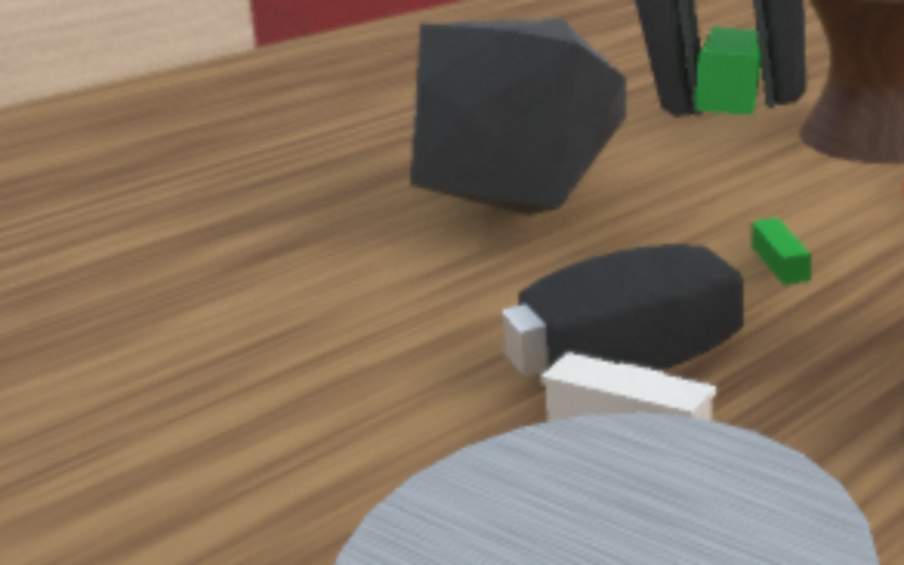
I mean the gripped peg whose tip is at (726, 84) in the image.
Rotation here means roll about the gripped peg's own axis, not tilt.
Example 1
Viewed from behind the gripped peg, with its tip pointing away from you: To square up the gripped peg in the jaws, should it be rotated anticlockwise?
No
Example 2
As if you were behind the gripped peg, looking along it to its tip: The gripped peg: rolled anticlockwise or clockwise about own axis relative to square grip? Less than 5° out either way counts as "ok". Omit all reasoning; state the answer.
Anticlockwise
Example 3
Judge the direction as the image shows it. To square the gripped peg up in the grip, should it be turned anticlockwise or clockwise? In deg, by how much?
Anticlockwise, 12°
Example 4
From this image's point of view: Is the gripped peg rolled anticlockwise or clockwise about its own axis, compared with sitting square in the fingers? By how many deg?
Clockwise, 12°
